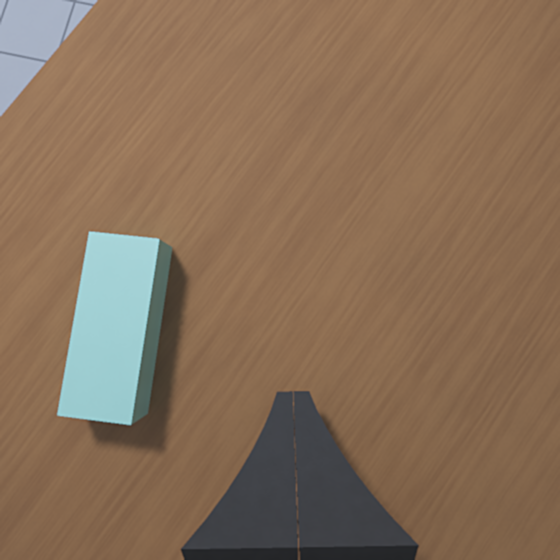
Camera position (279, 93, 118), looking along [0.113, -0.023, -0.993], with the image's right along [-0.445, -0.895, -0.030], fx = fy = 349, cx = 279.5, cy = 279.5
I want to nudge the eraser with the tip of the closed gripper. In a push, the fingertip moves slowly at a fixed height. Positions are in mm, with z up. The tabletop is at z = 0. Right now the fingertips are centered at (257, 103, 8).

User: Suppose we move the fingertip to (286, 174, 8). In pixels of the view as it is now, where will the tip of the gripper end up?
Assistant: (47, 415)

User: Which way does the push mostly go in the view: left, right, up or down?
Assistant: left

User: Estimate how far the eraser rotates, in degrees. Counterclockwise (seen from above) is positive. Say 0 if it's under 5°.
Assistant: -40

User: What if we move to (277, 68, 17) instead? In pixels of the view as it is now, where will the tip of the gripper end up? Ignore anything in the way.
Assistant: (370, 288)
